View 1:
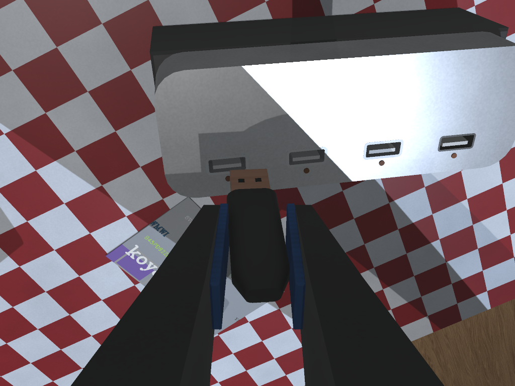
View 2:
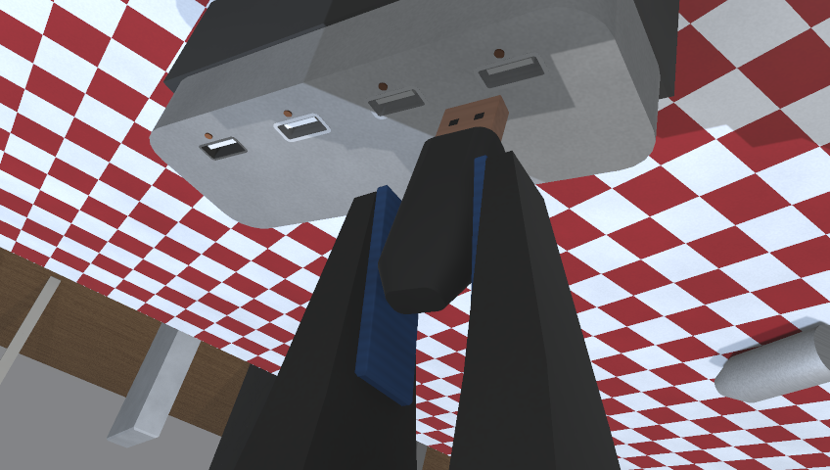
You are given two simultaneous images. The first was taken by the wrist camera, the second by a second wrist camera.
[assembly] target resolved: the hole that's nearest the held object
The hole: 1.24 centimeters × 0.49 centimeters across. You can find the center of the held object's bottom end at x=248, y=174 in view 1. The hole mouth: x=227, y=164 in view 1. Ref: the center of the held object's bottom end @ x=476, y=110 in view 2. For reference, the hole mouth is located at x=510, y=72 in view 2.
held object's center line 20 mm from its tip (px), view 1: x=253, y=217
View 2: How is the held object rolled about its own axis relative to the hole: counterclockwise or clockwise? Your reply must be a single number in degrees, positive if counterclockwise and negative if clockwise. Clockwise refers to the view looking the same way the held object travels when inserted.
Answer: -2
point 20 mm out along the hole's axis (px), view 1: x=234, y=197
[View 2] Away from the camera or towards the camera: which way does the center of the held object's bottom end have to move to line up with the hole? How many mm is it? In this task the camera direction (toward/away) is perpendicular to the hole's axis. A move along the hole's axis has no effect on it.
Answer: 3.8 mm towards
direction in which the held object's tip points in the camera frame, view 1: [-0.09, -0.66, 0.75]
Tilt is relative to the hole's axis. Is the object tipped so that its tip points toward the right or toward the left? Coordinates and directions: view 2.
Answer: Its tip points toward the right.
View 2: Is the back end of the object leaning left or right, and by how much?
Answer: Left, 2°
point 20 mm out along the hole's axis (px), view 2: x=492, y=149
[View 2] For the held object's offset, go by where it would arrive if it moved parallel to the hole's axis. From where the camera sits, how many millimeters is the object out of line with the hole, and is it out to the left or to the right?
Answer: 4.6 mm, to the left
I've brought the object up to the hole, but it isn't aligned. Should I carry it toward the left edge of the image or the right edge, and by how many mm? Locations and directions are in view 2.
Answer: The right edge, 4.6 mm
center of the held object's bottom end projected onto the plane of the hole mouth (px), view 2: x=484, y=81
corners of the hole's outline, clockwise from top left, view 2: x=477, y=71, x=535, y=55, x=545, y=74, x=488, y=88
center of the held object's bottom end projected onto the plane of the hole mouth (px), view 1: x=244, y=162
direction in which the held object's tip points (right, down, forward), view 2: [0.25, -0.71, 0.65]
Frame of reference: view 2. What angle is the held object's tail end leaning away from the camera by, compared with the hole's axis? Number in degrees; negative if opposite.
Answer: -9
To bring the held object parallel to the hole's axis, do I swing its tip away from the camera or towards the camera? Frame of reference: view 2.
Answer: towards
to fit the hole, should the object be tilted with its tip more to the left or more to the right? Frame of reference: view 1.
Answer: left
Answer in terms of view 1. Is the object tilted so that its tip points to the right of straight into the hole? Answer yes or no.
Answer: yes
